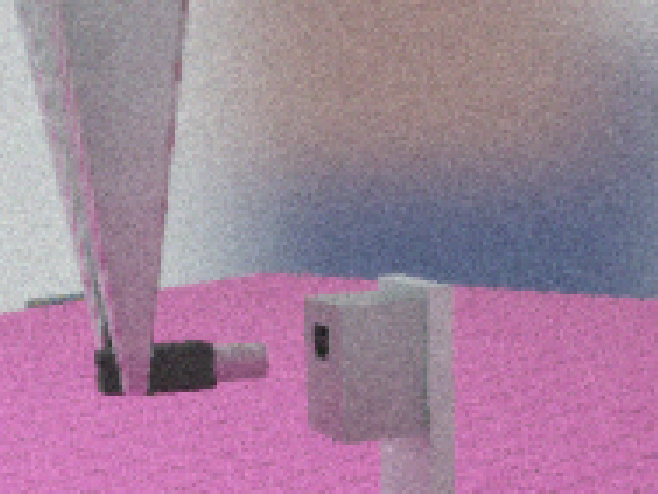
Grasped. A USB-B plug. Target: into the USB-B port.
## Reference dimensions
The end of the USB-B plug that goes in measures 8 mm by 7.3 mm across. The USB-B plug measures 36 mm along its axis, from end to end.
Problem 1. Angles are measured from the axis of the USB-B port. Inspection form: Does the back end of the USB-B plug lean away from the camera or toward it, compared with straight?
The back end leans 5.9° away from the camera.

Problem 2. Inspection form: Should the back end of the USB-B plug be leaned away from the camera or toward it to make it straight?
The back end should be leaned 5.9° toward the camera.

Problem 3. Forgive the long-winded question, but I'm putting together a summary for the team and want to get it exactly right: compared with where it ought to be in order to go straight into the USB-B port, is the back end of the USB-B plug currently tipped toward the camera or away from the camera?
Away

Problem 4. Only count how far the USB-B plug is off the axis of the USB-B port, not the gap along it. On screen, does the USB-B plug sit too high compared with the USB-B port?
No
